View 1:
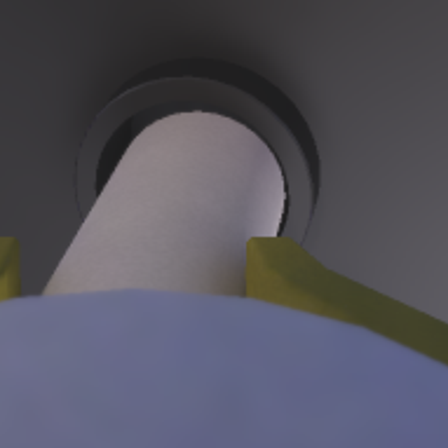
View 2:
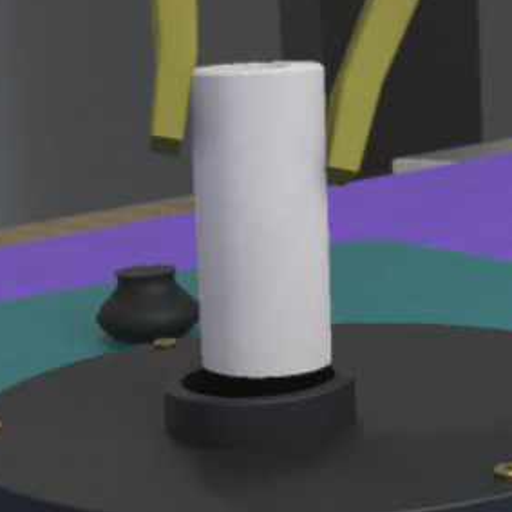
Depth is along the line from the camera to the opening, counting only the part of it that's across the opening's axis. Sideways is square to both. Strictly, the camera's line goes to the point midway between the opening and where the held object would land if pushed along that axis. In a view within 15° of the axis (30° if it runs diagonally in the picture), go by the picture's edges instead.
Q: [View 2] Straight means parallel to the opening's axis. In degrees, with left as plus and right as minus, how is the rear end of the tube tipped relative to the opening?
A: -1.6°
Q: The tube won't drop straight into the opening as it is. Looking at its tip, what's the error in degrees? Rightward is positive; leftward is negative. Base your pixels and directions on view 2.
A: -1.6°
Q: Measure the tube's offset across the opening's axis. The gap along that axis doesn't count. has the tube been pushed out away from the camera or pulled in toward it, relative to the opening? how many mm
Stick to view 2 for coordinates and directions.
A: pushed out away from the camera, 2 mm
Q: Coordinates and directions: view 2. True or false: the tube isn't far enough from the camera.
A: False
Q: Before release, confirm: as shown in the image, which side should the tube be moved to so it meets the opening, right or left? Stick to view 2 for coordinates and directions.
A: Left
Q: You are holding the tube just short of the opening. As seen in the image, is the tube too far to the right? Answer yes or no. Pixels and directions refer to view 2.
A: Yes
